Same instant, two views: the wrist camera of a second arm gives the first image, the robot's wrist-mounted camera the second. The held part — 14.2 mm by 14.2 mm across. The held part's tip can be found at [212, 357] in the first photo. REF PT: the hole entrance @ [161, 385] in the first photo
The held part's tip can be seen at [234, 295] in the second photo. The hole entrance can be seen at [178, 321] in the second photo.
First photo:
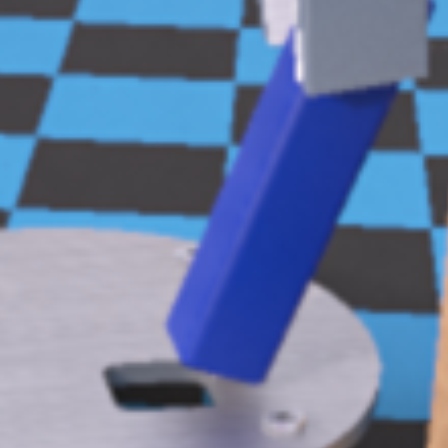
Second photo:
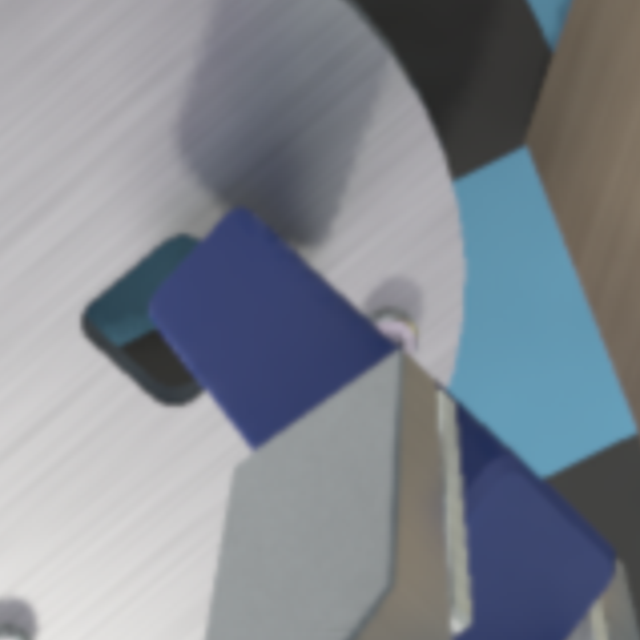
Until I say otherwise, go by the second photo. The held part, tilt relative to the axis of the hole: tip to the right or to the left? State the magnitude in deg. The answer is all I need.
left, 16.4°

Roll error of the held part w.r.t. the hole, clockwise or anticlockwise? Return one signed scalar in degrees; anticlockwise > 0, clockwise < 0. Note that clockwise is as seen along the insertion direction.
-0.2

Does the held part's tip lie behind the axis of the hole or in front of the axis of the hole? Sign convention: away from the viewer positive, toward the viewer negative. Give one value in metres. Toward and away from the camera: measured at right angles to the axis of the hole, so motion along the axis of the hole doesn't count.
-0.005

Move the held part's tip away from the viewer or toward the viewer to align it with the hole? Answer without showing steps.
away

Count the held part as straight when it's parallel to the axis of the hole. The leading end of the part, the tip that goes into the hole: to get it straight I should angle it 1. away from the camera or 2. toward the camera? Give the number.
2
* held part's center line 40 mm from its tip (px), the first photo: [320, 113]
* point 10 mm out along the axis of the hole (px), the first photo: [163, 323]
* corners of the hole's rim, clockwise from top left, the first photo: [98, 365], [203, 357], [227, 405], [118, 413]
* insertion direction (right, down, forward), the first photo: [-0.02, 0.86, 0.51]
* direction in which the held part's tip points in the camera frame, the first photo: [-0.37, 0.82, 0.43]
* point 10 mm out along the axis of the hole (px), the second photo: [179, 381]
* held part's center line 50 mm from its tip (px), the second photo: [439, 518]
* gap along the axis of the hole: 0.004 m
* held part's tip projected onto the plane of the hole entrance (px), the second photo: [233, 274]
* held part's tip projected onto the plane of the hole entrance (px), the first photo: [211, 380]
